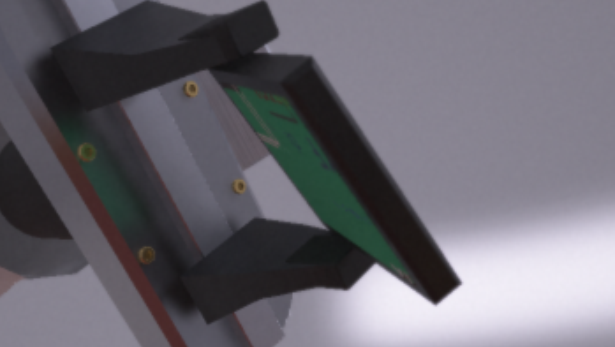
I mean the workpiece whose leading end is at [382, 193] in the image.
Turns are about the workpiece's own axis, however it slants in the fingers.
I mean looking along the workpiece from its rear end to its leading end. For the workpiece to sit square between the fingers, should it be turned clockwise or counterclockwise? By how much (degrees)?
Counterclockwise, 11°
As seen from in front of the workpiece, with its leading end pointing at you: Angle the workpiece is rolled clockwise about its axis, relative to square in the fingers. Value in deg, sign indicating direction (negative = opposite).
-11
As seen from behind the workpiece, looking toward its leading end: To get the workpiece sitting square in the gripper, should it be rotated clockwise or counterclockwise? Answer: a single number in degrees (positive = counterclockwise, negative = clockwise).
11
